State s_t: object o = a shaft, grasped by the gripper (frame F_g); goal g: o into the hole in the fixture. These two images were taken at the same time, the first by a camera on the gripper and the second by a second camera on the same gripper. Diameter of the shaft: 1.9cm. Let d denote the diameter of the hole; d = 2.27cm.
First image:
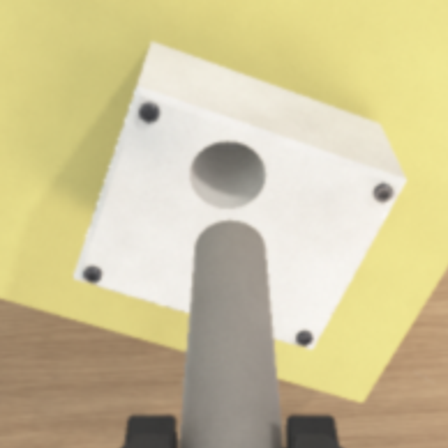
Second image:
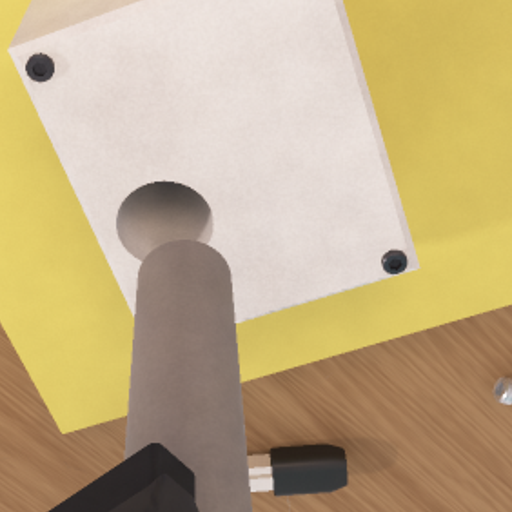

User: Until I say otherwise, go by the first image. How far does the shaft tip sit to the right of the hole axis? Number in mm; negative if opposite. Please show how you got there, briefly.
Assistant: Leading end at (230, 251), hole at (227, 175)
Gap along the axis ≈ 31.4 mm
Pushed straight in, it lands at (229, 194)
Its miss has a component of 2.0 px right
Scale that way ≈ 3.37 px/mm
Offset = 2.0 / 3.37 = 0.6 mm
Answer: 0.6
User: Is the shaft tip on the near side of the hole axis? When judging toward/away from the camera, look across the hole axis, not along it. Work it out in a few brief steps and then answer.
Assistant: The first image: leading end at (230, 251), hole at (227, 175)
The second image: leading end at (184, 280), hole at (164, 224)
Let g be the gap along the axis, d the offset away from the first image's camera, and s the offset to the right in the first image
s ≈ 0.6 mm
In the first image it looks 19.7 mm out along the axis: 0.45 g + 0.89 d = 19.7
In the second image it looks 11.1 mm out along the axis: 0.49 g - 0.59 d - 0.64 s = 11.1
Solving: g = 31.1 mm, d = 6.4 mm
Answer: No
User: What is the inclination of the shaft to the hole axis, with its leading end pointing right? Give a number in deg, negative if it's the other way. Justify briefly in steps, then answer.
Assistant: Leading end at (230, 251)
50 mm back along its center line: (230, 384)
If it were straight, that would be at (230, 384)
The difference has a component of 0.0 px left
At about 4.96 px/mm, that's 0.0 / 4.96 = 0.0 mm
Its back end leans asin(0.0 / 50) = 0° that way
Answer: 0
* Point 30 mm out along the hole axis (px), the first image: (227, 227)
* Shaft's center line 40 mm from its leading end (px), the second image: (185, 411)
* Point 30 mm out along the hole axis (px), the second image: (162, 296)
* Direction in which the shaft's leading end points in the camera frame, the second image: [0.00, -0.48, 0.88]
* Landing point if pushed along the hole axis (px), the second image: (183, 207)
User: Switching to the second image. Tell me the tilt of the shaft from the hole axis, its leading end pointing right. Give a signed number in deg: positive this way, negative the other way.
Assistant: 0
